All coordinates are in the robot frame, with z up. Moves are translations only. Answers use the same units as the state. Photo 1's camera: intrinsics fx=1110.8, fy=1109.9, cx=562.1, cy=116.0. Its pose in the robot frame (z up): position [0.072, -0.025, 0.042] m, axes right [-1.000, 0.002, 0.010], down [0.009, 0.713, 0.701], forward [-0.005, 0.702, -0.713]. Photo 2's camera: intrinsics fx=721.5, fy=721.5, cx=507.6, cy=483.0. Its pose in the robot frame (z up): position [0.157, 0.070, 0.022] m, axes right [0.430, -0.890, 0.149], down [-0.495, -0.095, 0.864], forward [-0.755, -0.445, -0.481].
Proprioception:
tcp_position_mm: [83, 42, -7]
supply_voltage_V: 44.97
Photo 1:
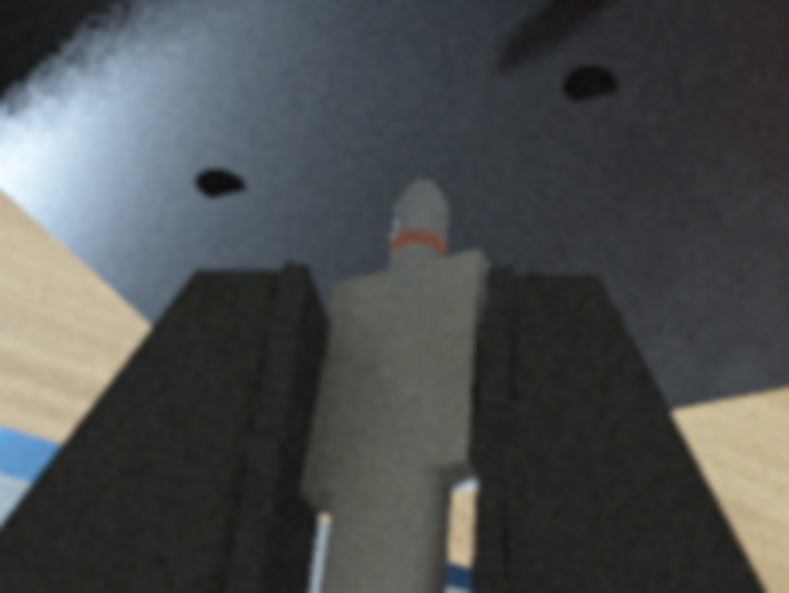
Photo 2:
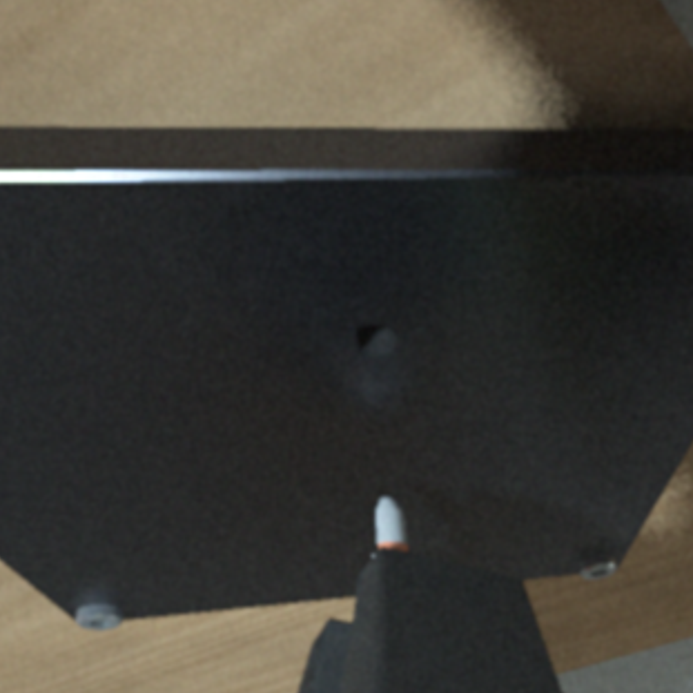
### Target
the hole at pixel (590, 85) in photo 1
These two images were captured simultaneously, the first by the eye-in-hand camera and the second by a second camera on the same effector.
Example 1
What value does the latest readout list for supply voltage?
44.97 V

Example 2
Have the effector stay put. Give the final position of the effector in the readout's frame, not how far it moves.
[83, 42, -7]

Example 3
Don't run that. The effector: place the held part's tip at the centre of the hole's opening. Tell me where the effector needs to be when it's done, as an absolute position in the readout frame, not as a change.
[69, 37, -14]
